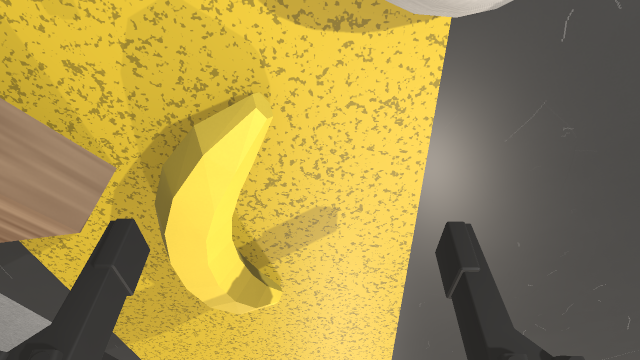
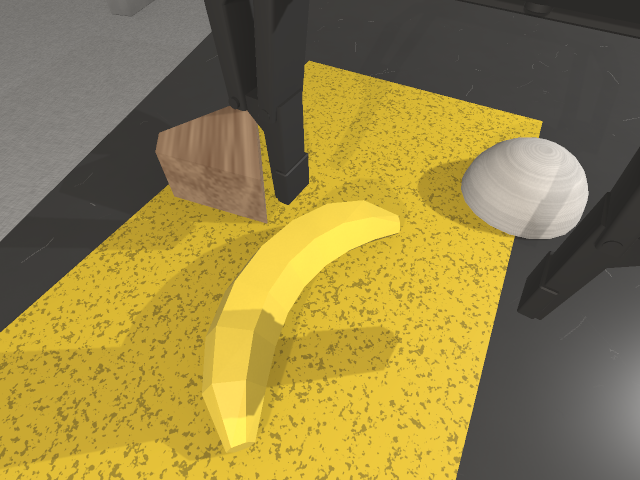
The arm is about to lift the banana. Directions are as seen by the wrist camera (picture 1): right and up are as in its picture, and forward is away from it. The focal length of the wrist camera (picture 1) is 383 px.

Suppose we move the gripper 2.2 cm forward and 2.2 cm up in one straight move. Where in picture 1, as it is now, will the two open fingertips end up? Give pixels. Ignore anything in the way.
(168, 173) and (423, 175)

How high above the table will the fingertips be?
0.4 cm

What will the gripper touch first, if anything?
The banana

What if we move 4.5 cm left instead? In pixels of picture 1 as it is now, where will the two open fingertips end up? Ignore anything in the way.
(17, 234) and (313, 237)
